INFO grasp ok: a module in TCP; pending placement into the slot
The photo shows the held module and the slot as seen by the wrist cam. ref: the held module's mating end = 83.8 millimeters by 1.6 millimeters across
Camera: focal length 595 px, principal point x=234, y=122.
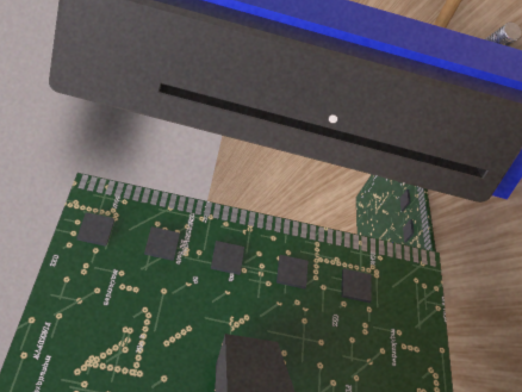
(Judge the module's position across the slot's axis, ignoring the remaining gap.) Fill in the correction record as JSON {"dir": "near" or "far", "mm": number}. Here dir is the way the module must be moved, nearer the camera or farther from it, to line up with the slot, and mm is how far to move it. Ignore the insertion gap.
{"dir": "near", "mm": 7.4}
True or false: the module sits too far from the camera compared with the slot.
True
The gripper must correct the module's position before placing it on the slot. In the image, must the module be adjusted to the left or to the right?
To the right
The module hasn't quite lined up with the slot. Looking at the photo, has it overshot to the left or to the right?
It has overshot to the left.
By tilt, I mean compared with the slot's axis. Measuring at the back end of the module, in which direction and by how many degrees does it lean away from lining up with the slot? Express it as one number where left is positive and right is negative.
+7°
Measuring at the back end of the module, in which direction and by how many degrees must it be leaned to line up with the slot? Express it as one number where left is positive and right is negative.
-7°
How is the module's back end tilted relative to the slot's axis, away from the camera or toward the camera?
away
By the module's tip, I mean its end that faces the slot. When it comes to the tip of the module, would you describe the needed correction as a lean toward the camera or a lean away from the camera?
Away
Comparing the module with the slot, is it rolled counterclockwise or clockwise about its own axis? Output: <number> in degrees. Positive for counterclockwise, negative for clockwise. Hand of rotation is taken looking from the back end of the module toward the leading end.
3
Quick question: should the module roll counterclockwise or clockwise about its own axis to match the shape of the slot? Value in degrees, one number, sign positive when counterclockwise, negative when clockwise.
-3
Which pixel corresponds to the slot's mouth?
x=326, y=132
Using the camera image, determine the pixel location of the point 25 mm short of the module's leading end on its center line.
x=246, y=320
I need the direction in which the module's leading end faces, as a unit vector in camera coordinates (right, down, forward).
[0.14, -0.74, 0.65]
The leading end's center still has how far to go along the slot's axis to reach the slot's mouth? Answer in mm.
21.1 mm
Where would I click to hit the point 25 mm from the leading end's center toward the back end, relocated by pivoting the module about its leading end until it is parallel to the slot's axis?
x=259, y=299
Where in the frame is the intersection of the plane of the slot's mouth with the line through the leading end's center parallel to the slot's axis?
x=261, y=161
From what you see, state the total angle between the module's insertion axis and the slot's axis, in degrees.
19°
